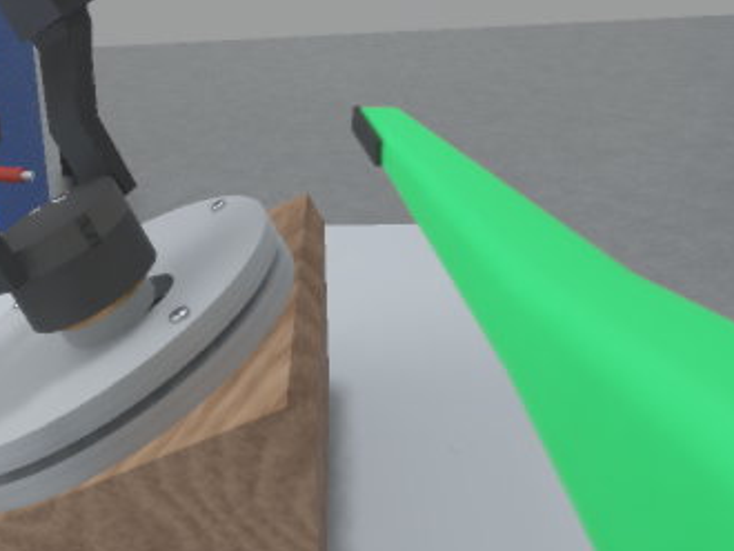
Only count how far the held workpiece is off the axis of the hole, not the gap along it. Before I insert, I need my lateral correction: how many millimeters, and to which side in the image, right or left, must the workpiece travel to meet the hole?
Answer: 6.8 mm, right
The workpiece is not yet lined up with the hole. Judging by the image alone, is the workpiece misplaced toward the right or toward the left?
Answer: Toward the left
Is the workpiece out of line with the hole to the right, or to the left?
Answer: left
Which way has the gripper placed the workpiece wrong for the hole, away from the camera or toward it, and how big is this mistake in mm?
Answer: Toward the camera, 5.1 mm.
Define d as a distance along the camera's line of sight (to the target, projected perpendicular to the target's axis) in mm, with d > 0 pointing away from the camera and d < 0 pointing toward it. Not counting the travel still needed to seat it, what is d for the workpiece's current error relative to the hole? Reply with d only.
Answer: -5.1
